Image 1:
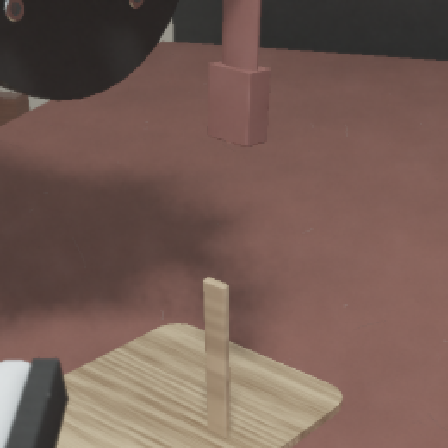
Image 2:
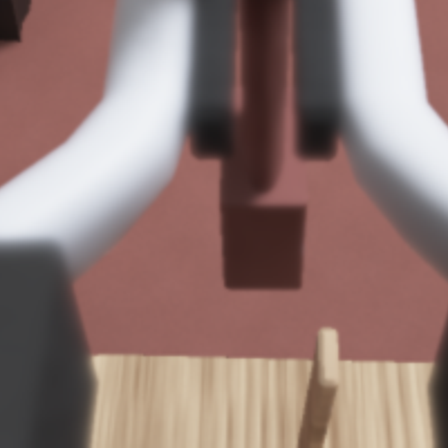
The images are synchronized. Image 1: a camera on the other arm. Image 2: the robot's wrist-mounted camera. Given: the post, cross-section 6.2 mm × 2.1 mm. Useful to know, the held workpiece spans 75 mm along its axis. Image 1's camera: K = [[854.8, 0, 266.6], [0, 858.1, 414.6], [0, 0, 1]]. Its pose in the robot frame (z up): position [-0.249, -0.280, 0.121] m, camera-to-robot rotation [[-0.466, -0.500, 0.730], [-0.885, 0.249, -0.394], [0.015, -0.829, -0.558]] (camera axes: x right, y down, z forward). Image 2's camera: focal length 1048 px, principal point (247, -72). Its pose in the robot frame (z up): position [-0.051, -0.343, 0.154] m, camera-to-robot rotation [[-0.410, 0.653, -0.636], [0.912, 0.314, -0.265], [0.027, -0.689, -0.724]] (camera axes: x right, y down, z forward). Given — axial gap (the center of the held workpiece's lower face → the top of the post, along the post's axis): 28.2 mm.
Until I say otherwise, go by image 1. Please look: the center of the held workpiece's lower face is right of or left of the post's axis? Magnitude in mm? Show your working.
Bottom at (237, 139), post at (215, 281)
Gap along the axis ≈ 28.2 mm
Pushed straight on, it lands at (237, 268)
Its miss has a component of 21.9 px right
Scale that way ≈ 4.6 px/mm
Offset = 21.9 / 4.6 = 4.8 mm
=> 4.8 mm right
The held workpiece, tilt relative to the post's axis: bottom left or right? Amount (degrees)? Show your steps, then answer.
Bottom at (237, 139)
20 mm back along its center line: (240, 32)
If it were straight, that would be at (236, 32)
The difference has a component of 4.3 px right
At about 5.27 px/mm, that's 4.3 / 5.27 = 0.8 mm
Its top leans asin(0.8 / 20) = 2° that way, so its bottom points left
=> 2° left
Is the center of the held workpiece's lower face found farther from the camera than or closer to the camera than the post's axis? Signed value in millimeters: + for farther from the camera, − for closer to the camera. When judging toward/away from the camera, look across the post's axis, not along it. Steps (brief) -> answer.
Image 1: bottom at (237, 139), post at (215, 281)
Image 2: bottom at (263, 233), post at (328, 354)
Let g be the gap along the axis, d the offset away from image 1's camera, and s the offset to the right in image 1
s ≈ 4.8 mm
In image 1 it looks 28.3 mm out along the axis: 0.91 g + 0.42 d - 0.01 s = 28.3
In image 2 it looks 8.1 mm out along the axis: 0.38 g - 0.76 d + 0.53 s = 8.1
Solving: g = 28.1 mm, d = 6.7 mm
=> 6.7
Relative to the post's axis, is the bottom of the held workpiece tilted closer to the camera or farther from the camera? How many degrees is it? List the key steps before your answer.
Bottom at (237, 139)
20 mm back along its center line: (240, 32)
If it were straight, that would be at (236, 32)
The difference has a component of 0.2 px farther from the camera
At about 1.0 px/mm, that's 0.2 / 1.0 = 0.2 mm
Its top leans asin(0.2 / 20) = 1° that way, so its bottom points closer to the camera
=> 1° closer
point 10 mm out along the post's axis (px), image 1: (215, 237)
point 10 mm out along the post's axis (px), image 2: (337, 315)
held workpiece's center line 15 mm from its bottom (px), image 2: (263, 135)
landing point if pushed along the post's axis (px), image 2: (253, 360)
